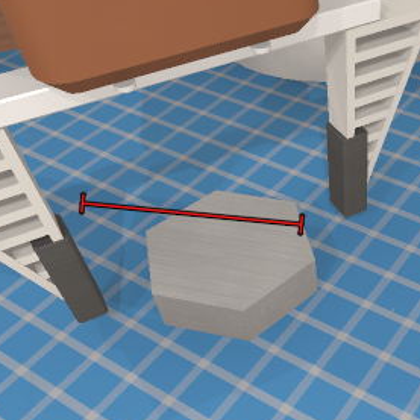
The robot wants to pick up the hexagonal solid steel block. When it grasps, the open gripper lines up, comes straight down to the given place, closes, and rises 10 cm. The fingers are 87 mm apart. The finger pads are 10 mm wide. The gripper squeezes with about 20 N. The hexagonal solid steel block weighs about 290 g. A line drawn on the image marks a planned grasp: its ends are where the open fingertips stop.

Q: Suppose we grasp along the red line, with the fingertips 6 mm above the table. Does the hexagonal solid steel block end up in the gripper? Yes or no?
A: No
